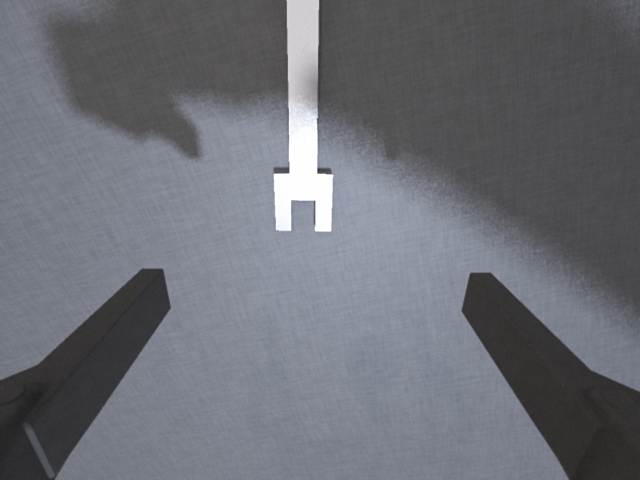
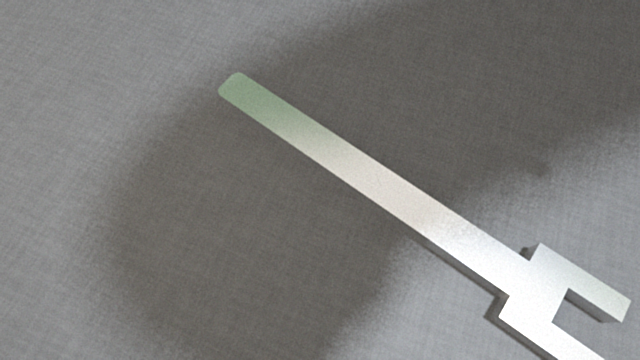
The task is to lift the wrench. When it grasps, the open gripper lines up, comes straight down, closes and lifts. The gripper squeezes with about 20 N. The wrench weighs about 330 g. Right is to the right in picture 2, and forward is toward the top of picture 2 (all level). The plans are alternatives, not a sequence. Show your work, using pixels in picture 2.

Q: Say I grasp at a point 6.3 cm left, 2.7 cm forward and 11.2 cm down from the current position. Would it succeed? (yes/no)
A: Open fingertips: (336, 318) and (466, 131)
Their height above the table: 1.5 cm
Way in: clear.
Between the pads: nothing. They close 0.5 cm short of it.
Answer: no

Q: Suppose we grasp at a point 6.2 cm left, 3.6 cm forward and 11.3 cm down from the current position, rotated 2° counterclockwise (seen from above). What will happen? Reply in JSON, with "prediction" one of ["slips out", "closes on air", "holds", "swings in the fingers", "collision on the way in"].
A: Open fingertips: (343, 297) and (462, 113)
Their height above the table: 1.5 cm
Way in: clear.
Between the pads: nothing. They close 0.5 cm short of it.
Answer: {"prediction": "closes on air"}

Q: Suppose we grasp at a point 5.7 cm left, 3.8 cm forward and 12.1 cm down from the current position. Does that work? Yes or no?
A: Open fingertips: (350, 290) and (470, 119)
Their height above the table: 0.6 cm
Way in: clear.
The fingers overlap it by 0.4 cm from their tips.
Width at the pads: 1.7 cm
Once gripped, the pads press on it head-on.
Weight: about 330 g
Center of mass: (407, 207), 0.0 cm horizontally from the middle of where it's gripped
The pads can hold that.
Answer: Yes

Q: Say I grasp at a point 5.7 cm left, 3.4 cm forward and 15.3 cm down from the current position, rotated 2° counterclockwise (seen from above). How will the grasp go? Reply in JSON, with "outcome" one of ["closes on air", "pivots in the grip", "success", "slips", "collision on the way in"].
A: Open fingertips: (349, 308) and (448, 153)
Their height above the table: -2.5 cm
Way in: a finger hits the table at (455, 114).
Answer: {"outcome": "collision on the way in"}

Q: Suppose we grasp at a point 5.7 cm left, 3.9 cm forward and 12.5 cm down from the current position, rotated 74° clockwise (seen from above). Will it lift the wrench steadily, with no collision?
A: Open fingertips: (311, 162) and (523, 237)
Their height above the table: 0.2 cm
Way in: a finger hits the wrench at (316, 142).
Answer: No.

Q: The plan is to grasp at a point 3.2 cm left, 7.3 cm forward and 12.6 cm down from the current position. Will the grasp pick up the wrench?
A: Open fingertips: (400, 215) and (502, 69)
Their height above the table: 0.2 cm
Way in: a finger hits the wrench at (418, 219).
Answer: No
